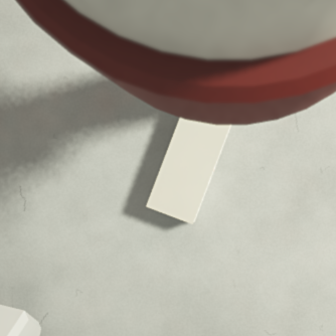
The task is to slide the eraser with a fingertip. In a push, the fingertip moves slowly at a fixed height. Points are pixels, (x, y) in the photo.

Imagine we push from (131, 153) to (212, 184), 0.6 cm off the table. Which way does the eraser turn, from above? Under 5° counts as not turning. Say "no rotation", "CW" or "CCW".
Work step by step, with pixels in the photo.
In the photo, it goes mostly right.
The center of mass is at (192, 157).
The push's line passes below the center of mass.
Pushing right, below the center of mass, turns it counterclockwise.
Answer: CCW
